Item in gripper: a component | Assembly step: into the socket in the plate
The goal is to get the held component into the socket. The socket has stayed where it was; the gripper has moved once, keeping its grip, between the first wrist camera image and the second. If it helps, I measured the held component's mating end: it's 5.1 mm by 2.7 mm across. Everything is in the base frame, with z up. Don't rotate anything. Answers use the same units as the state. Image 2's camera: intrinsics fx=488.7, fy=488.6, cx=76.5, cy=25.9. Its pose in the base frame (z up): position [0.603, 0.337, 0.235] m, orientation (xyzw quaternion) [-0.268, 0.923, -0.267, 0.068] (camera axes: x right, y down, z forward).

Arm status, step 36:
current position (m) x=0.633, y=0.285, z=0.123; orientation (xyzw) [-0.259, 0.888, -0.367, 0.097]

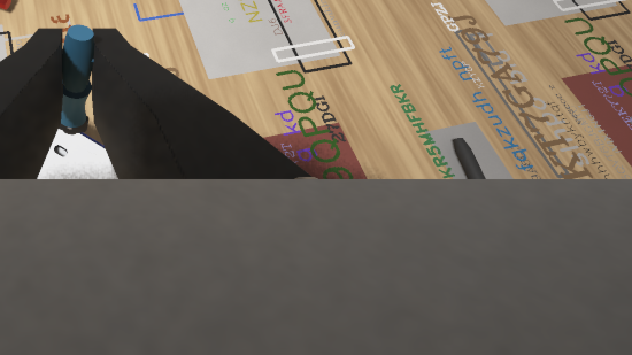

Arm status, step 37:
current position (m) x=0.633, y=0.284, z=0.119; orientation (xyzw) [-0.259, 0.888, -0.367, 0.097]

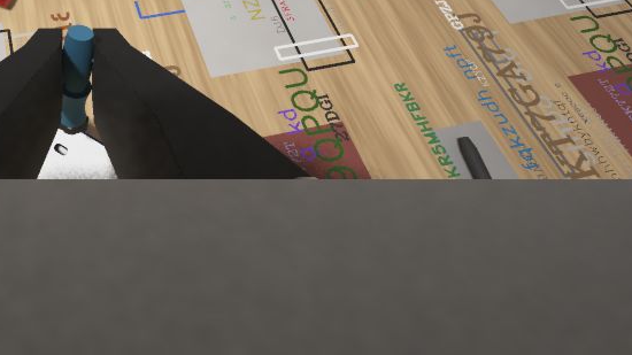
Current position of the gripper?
x=0.633, y=0.284, z=0.119
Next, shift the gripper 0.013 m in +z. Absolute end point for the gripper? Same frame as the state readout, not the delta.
x=0.633, y=0.284, z=0.132
